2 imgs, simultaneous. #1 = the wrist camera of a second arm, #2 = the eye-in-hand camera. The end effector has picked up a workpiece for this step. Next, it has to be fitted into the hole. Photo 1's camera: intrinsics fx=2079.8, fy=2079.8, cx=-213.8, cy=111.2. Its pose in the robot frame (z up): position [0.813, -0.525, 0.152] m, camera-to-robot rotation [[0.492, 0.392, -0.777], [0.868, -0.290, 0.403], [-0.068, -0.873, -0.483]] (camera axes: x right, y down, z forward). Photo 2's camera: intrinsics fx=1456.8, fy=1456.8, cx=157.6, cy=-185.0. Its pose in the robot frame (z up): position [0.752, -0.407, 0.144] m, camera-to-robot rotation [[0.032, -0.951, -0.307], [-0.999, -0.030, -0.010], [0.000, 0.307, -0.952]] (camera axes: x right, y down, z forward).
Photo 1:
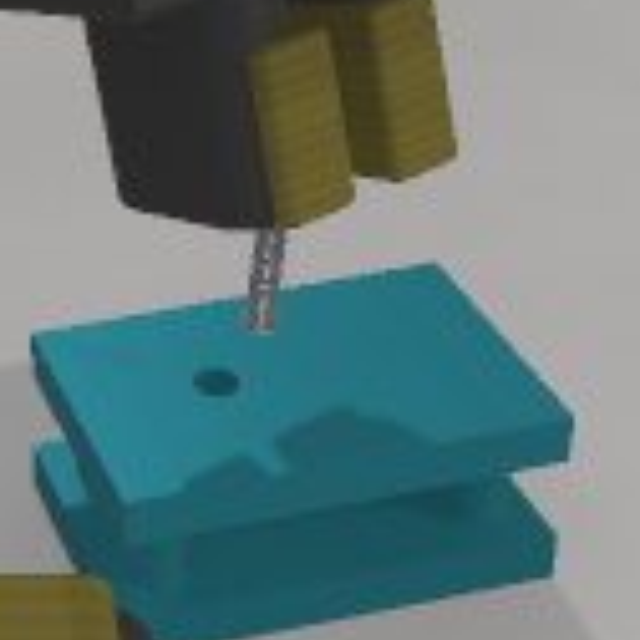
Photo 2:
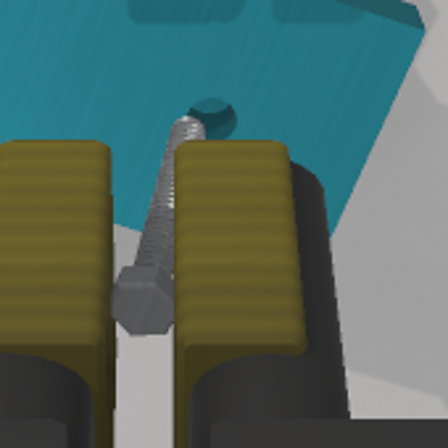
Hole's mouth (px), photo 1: (216, 382)
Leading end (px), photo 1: (258, 328)
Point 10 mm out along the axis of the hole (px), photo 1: (219, 297)
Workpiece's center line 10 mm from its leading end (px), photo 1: (271, 232)
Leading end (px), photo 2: (188, 130)
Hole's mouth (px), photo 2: (211, 120)
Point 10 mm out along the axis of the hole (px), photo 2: (215, 181)
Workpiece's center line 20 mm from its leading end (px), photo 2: (148, 287)
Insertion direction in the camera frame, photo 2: [0.00, -0.31, 0.95]
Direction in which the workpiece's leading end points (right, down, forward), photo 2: [0.17, -0.37, 0.91]
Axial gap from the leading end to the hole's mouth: 7 mm
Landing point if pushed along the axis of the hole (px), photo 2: (187, 88)
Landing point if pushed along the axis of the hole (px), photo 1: (255, 389)
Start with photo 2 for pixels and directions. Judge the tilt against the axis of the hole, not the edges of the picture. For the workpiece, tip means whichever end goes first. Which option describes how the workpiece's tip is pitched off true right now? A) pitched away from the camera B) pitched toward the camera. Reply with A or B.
B
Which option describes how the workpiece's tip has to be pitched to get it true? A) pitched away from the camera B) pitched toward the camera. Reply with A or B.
A
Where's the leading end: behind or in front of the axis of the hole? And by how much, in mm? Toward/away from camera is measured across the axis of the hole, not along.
In front, 3 mm
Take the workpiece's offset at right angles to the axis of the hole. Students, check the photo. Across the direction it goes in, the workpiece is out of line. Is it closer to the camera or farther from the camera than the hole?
Closer
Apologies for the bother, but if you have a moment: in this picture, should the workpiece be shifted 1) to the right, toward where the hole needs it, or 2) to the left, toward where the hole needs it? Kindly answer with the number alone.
1
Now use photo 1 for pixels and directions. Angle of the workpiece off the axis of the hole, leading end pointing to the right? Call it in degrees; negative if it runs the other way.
-4
